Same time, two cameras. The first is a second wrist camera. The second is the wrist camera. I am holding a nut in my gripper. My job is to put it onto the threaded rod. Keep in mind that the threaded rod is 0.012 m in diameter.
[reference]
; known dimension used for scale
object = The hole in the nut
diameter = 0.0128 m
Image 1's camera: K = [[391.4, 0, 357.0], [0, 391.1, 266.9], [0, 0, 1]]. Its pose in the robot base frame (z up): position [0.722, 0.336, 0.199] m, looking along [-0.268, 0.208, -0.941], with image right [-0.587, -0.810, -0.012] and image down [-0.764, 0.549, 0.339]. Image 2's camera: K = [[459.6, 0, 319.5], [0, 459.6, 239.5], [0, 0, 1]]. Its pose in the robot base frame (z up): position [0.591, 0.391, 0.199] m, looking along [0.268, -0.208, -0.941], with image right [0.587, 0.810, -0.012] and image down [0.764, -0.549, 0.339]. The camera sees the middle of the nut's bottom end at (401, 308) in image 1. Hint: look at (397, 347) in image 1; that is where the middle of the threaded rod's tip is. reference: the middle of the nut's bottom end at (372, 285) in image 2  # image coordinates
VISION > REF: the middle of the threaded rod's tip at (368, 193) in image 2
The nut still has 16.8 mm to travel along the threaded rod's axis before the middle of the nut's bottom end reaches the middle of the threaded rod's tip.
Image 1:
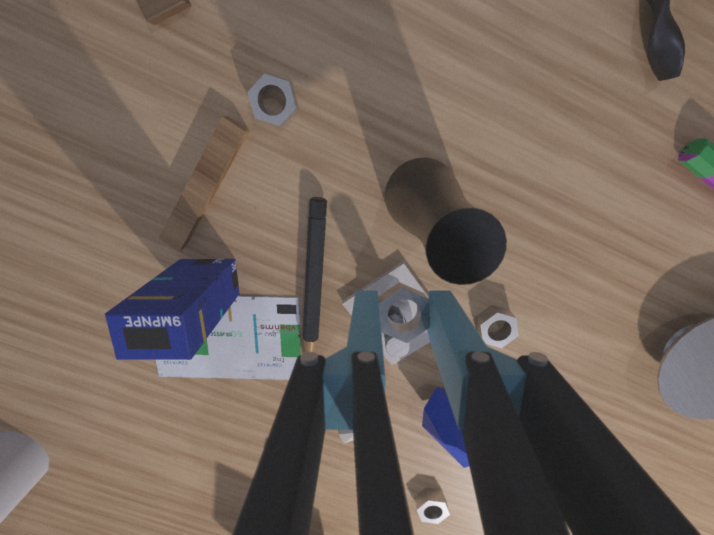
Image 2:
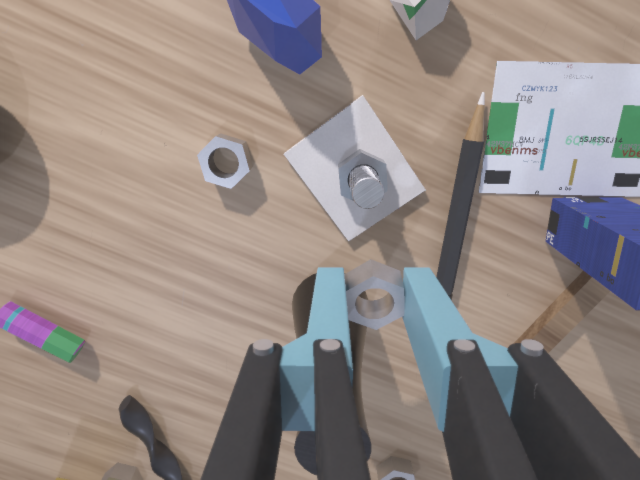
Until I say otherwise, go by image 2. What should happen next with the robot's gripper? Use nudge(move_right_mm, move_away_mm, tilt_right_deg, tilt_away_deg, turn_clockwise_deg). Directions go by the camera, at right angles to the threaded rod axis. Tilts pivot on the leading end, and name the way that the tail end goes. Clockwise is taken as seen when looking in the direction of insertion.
nudge(7.0, -27.5, 4, -10, 0)
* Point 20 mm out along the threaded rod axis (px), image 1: (401, 372)
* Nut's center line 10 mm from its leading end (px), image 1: (404, 315)
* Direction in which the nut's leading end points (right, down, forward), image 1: [0.00, -0.16, 0.99]
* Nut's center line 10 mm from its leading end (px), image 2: (374, 303)
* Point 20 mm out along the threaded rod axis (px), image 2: (373, 209)
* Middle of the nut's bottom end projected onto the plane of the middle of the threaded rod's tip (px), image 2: (368, 266)
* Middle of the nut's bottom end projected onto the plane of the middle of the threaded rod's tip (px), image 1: (397, 291)
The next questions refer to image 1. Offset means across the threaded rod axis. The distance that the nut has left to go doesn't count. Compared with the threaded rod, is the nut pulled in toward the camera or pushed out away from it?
Pulled in
